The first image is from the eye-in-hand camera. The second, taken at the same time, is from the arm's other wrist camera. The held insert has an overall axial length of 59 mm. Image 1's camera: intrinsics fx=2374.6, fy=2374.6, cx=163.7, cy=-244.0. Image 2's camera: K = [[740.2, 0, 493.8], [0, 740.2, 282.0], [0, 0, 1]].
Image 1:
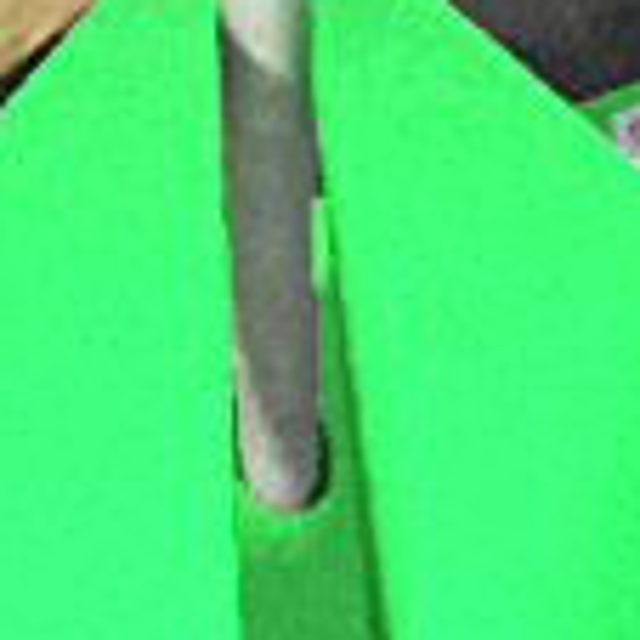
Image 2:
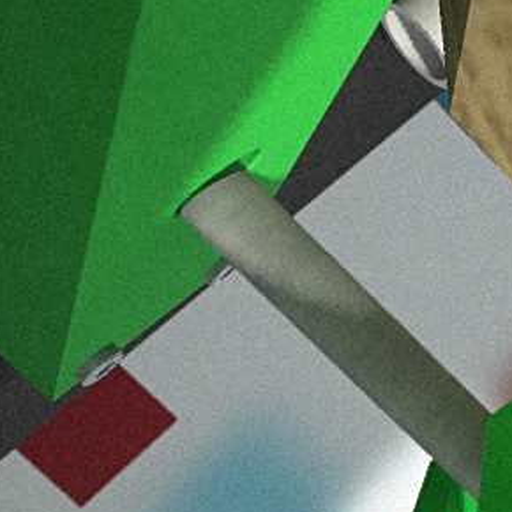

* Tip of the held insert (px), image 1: (278, 448)
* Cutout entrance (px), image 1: (271, 432)
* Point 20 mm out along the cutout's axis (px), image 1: (264, 243)
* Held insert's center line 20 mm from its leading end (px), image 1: (271, 257)
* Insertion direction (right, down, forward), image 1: [0.05, 0.74, 0.67]
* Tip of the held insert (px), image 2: (212, 190)
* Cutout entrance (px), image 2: (221, 182)
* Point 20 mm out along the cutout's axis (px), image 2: (367, 326)
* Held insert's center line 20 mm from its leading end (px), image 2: (361, 335)
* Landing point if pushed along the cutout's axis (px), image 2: (211, 189)
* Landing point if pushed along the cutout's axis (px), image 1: (279, 450)
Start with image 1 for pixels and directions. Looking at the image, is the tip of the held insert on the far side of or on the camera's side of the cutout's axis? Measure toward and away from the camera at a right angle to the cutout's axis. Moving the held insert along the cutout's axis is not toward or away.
Camera's side
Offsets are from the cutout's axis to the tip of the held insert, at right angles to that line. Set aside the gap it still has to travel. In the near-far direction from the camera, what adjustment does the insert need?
Move it farther from the camera.
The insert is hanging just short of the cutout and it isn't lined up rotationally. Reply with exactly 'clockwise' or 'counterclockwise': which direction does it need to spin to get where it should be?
counterclockwise
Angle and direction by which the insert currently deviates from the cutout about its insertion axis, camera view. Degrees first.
21° clockwise
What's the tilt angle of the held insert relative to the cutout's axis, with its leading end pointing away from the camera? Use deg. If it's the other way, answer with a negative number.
0
